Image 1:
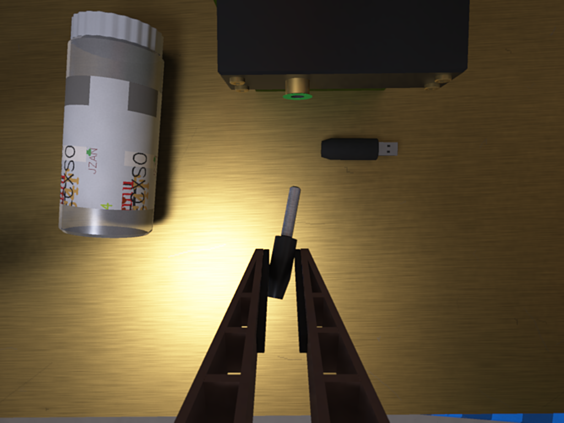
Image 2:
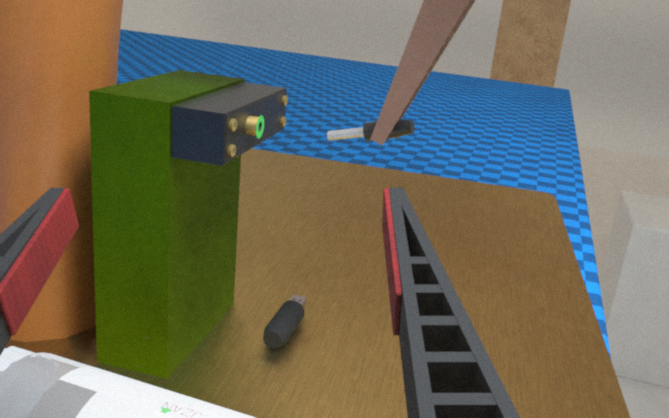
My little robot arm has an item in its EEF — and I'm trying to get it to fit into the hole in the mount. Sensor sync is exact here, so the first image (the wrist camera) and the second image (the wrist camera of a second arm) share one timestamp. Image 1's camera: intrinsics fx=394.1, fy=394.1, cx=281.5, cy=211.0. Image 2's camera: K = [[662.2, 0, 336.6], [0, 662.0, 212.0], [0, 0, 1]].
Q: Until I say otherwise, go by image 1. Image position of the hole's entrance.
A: x=297, y=96
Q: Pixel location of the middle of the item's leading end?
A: x=295, y=187
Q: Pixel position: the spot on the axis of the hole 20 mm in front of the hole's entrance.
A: x=297, y=155
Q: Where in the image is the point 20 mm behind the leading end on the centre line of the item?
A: x=285, y=243
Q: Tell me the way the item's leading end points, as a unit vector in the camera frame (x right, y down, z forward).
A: [0.18, -0.96, 0.20]
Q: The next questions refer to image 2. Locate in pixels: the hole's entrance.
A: x=260, y=126
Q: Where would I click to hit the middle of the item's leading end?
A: x=327, y=136
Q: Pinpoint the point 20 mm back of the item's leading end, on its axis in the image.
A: x=371, y=131
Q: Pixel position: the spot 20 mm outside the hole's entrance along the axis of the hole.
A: x=303, y=133
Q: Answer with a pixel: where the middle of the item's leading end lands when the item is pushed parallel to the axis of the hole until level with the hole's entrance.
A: x=259, y=125
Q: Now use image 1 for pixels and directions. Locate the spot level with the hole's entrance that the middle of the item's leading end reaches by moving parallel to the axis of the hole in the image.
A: x=295, y=96
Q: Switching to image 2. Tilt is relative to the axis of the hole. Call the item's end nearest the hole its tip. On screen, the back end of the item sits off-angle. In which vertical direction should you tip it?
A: Down
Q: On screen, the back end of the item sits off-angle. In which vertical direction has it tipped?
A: Up
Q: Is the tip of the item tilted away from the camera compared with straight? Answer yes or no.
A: yes
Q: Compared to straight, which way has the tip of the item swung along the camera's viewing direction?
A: Away from the camera
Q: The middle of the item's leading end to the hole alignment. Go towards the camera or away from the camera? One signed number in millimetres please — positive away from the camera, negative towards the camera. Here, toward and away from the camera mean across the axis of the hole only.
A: 0.7
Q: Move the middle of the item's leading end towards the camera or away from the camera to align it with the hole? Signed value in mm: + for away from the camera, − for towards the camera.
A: 0.7
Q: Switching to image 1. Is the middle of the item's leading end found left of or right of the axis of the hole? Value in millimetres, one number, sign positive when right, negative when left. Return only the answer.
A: -0.6
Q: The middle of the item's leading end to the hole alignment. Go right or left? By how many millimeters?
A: 0.6 mm right
